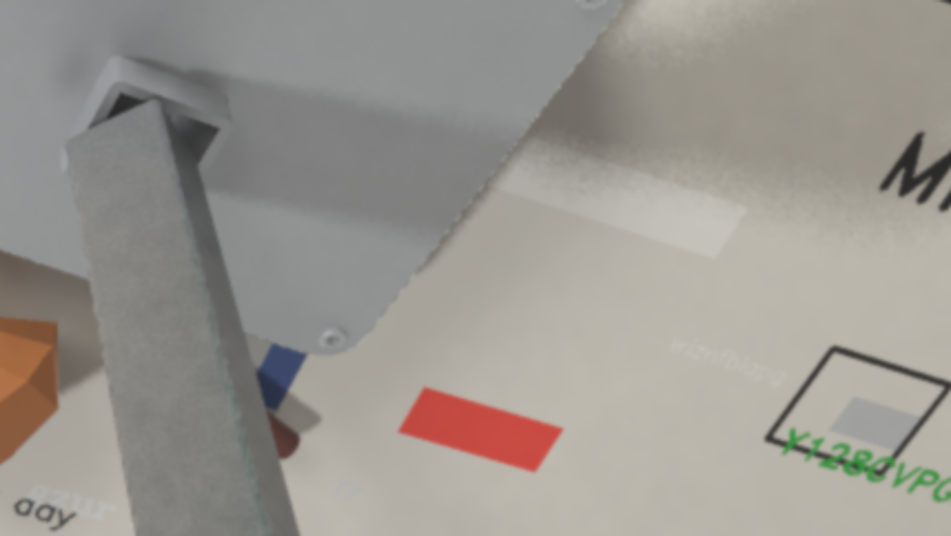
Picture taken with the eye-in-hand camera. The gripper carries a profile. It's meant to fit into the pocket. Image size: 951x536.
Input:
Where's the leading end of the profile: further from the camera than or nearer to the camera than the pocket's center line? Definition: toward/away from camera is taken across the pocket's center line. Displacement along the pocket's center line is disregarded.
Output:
Nearer

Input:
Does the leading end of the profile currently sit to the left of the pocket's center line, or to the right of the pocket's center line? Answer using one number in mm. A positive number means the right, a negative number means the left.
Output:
-2

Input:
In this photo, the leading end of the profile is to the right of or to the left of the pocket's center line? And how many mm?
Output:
Left, 2 mm

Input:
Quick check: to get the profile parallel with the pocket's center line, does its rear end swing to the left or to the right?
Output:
Left

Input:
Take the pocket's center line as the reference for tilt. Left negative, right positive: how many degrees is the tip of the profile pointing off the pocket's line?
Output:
-4°

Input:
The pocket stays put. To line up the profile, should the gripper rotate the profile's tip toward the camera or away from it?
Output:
Rotate the tip 7° away from the camera.

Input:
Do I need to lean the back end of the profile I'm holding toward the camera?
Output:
Yes.
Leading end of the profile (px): [131, 153]
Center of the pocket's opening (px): [145, 152]
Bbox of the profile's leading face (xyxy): [62, 97, 199, 206]
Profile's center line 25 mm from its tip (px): [159, 274]
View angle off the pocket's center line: 34°
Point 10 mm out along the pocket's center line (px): [150, 192]
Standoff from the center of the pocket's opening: 2 mm
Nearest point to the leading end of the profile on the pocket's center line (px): [146, 159]
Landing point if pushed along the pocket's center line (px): [130, 146]
